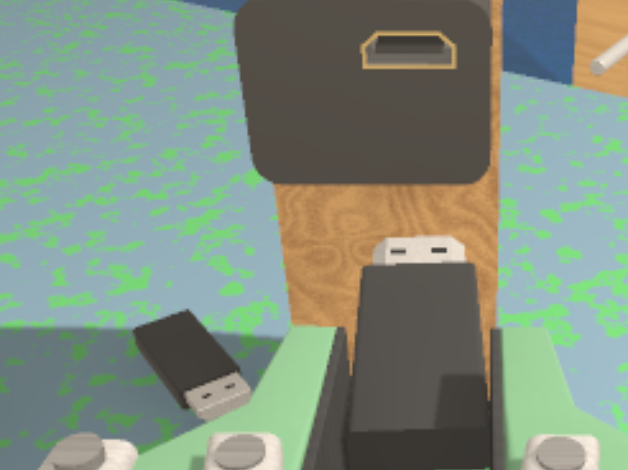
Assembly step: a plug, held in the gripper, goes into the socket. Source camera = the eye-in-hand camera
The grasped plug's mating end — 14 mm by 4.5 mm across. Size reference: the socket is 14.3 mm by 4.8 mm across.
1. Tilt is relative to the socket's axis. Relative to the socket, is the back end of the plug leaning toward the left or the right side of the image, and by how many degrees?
Toward the right side, 4 degrees
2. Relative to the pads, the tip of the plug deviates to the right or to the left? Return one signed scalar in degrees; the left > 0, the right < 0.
+3
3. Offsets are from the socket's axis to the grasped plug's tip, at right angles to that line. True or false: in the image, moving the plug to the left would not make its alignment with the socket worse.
True
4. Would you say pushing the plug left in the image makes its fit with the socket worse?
No
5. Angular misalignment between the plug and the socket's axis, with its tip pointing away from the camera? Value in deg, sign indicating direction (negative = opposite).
-3
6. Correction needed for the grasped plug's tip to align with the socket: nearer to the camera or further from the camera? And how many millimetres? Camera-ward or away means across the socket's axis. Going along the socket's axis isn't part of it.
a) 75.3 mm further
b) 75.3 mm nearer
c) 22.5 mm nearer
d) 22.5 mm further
c
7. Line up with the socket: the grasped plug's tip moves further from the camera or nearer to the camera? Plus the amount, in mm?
22.5 mm nearer
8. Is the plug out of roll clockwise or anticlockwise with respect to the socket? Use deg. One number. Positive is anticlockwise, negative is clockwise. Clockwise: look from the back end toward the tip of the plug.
0
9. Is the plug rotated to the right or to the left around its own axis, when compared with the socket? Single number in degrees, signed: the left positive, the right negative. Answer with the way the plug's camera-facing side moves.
0
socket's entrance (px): (408, 50)
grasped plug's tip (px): (419, 248)
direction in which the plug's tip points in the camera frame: [-0.04, -0.58, 0.81]
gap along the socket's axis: 25.0 mm
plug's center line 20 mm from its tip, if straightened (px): (410, 320)
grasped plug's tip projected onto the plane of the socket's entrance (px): (427, 179)
